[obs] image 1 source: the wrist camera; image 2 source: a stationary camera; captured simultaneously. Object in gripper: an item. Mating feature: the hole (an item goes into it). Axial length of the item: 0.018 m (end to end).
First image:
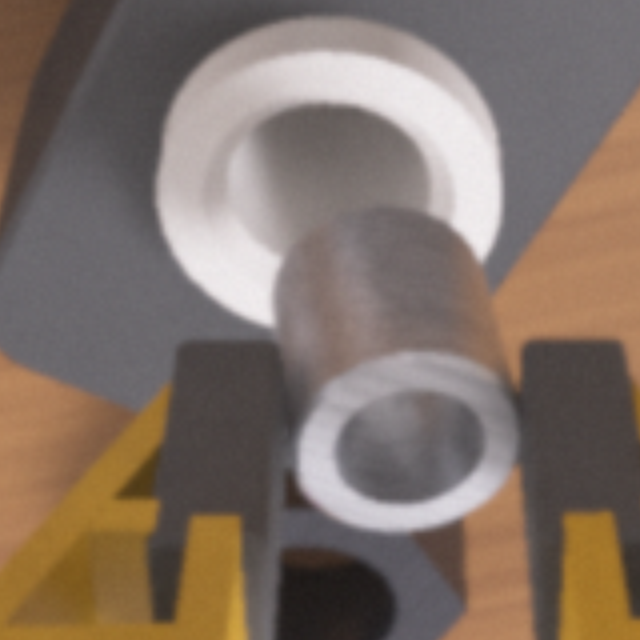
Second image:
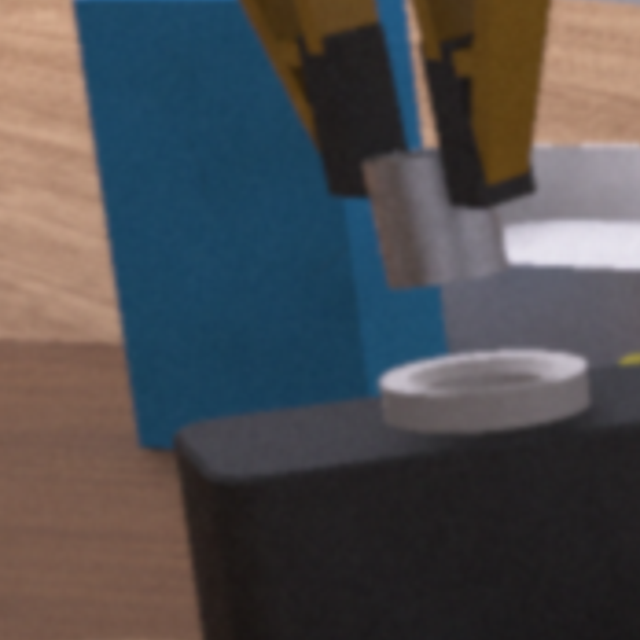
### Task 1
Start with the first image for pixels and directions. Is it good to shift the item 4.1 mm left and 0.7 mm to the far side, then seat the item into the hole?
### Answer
Not yet. Swing the item's rear end 7 degrees left, pivoting on its leading end. Then make that move, and guide it straight in.
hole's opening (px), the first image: [329, 202]
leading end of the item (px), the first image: [378, 296]
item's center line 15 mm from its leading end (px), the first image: [404, 422]
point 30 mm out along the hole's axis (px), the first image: [320, 445]
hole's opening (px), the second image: [484, 372]
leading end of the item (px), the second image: [450, 277]
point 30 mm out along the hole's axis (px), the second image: [459, 160]
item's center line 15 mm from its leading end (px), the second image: [427, 171]
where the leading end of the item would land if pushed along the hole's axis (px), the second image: [461, 370]
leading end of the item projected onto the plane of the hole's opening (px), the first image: [378, 196]
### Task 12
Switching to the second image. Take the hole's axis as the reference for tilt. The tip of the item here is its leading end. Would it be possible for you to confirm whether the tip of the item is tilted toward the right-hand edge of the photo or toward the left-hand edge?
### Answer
It is tilted toward the right-hand edge.
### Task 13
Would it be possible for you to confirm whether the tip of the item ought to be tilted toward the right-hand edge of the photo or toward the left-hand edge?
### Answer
It ought to be tilted toward the left-hand edge.
